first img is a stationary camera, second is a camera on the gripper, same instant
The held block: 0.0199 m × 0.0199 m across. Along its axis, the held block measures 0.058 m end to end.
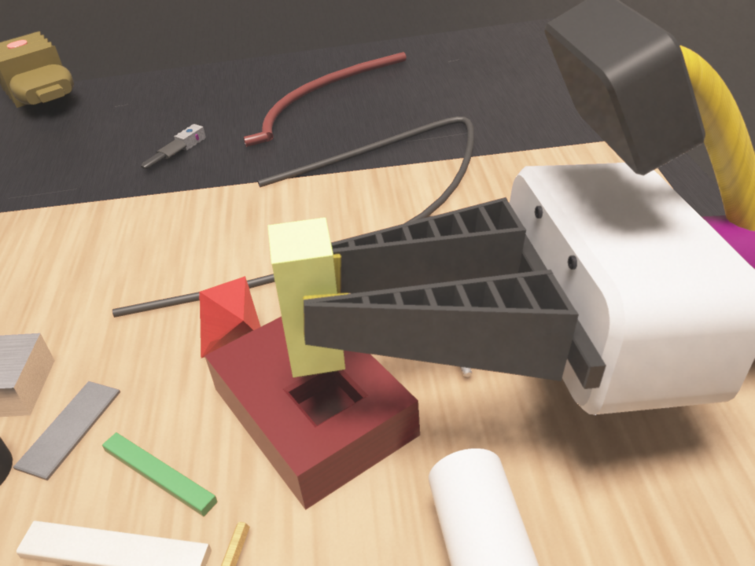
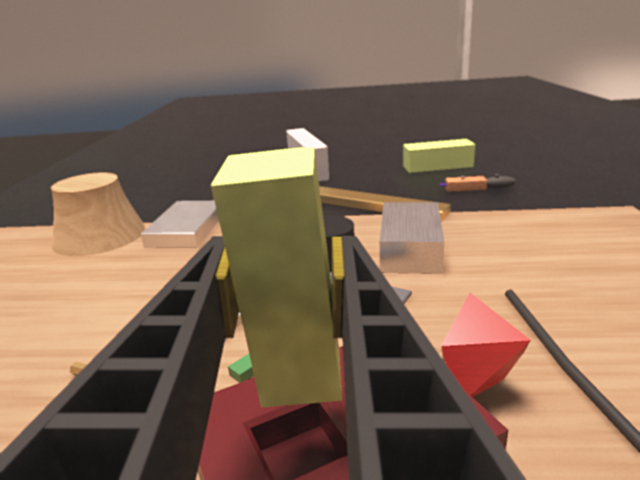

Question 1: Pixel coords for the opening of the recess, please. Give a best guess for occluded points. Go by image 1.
(325, 392)
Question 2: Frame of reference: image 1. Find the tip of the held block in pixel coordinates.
(316, 353)
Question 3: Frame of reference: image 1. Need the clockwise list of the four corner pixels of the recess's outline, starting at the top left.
(287, 389), (332, 363), (363, 395), (316, 423)
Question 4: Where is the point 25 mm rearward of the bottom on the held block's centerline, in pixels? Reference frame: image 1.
(309, 308)
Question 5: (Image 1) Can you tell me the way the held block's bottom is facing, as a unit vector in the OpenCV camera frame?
[0.04, 0.72, 0.69]
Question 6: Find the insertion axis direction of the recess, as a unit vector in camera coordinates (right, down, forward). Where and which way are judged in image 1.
[0.07, 0.75, 0.65]
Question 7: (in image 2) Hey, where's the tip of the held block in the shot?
(302, 376)
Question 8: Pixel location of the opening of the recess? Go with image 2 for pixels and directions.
(299, 435)
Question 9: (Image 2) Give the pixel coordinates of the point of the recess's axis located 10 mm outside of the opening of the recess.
(296, 408)
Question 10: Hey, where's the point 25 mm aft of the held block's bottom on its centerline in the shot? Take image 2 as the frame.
(289, 296)
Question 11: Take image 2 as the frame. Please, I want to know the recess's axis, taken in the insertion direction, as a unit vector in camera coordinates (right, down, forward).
[0.06, 0.91, 0.41]
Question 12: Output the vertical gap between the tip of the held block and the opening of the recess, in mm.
20.1
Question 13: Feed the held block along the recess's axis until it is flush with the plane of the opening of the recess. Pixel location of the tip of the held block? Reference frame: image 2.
(308, 433)
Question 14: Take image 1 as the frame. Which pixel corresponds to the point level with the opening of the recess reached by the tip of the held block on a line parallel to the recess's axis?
(322, 388)
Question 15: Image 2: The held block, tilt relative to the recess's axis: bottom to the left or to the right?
right
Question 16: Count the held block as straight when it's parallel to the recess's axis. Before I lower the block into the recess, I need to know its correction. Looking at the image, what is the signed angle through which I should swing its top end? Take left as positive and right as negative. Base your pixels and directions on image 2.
-3°
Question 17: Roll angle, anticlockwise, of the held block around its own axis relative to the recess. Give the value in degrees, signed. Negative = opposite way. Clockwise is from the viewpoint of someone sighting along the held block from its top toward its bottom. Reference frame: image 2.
-26
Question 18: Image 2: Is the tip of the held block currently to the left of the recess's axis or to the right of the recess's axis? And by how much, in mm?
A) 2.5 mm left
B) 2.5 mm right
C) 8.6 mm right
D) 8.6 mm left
B
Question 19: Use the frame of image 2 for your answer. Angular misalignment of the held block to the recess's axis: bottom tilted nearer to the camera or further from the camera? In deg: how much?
1 degree further
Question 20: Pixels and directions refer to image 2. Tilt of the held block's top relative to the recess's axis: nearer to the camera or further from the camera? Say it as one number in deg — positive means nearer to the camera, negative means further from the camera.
1
